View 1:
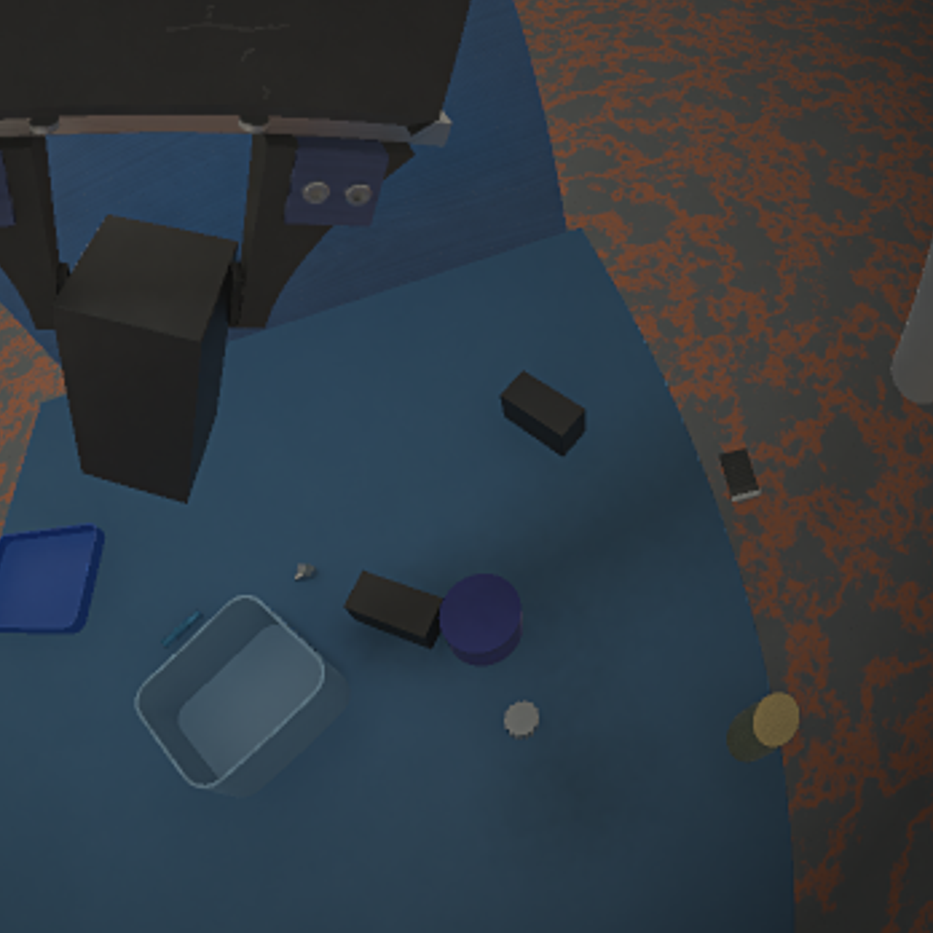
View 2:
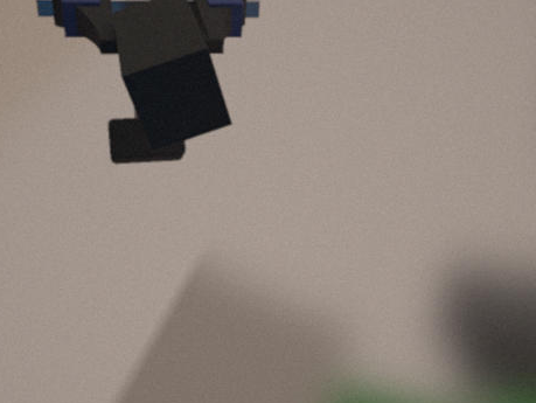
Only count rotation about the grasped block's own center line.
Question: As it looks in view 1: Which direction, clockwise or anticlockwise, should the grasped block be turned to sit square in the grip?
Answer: anticlockwise
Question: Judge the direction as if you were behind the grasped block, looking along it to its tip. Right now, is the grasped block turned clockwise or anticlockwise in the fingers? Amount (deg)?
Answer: clockwise, 19°
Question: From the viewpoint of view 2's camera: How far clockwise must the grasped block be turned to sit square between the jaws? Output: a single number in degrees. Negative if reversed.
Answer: 19
